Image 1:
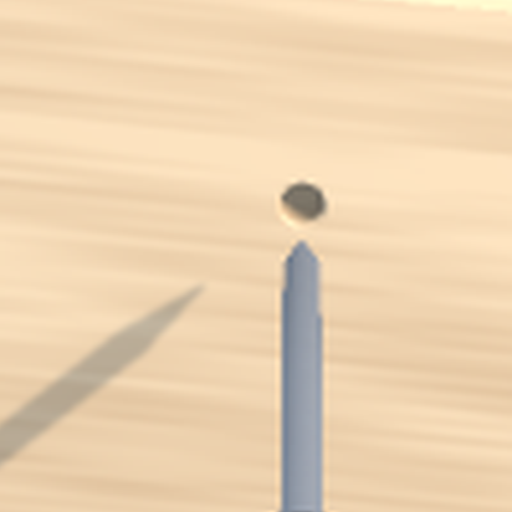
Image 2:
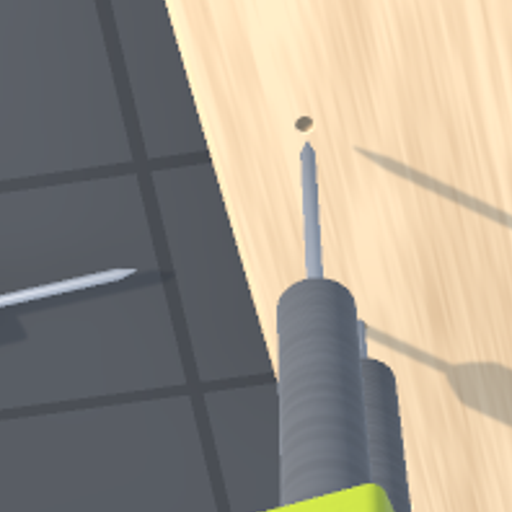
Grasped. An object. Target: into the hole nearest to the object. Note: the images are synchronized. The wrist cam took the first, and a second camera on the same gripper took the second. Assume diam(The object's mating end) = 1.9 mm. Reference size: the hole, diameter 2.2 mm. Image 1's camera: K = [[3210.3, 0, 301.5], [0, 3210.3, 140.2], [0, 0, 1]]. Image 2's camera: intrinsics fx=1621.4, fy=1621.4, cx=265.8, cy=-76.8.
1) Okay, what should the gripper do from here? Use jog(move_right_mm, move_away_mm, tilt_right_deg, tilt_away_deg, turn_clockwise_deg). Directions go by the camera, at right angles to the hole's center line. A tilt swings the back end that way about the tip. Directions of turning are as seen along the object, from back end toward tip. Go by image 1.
jog(0.0, -0.1, 0, 0, 0)
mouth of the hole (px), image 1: (301, 205)
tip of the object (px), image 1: (301, 242)
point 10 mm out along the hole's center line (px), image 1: (301, 295)
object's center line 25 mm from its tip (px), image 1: (301, 501)
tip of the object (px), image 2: (307, 141)
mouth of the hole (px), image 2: (305, 125)
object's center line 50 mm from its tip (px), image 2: (322, 423)
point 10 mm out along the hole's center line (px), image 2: (307, 169)
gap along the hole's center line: 4 mm
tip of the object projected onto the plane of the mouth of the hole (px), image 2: (306, 124)
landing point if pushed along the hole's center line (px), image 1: (301, 208)
